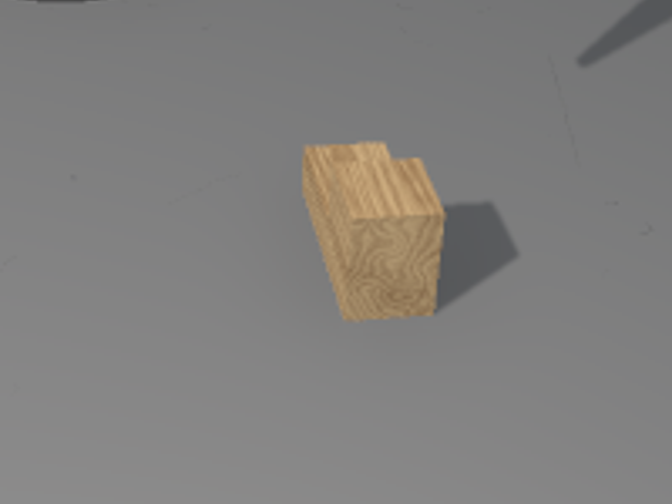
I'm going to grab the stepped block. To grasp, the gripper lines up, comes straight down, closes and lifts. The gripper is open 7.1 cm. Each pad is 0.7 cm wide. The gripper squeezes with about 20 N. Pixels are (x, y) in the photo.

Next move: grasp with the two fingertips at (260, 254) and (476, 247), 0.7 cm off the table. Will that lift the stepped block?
Yes
